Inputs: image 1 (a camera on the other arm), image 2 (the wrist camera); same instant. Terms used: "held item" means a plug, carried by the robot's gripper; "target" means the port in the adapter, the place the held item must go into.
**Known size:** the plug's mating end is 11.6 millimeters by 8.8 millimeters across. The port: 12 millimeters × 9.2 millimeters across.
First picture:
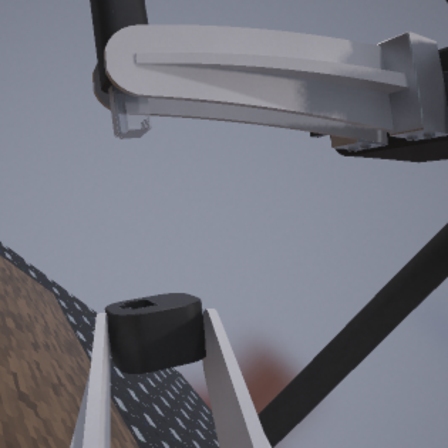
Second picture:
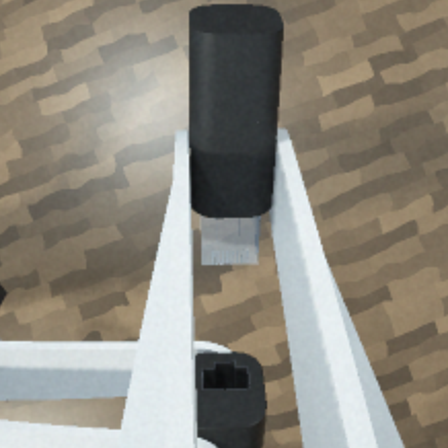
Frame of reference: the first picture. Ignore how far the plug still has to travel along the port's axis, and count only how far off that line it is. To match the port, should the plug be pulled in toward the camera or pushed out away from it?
Pulled in
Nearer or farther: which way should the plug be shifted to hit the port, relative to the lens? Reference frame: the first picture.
Nearer
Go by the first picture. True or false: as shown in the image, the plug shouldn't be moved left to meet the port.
False
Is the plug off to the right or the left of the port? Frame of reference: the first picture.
It's off to the right.
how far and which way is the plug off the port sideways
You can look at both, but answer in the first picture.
5 mm right
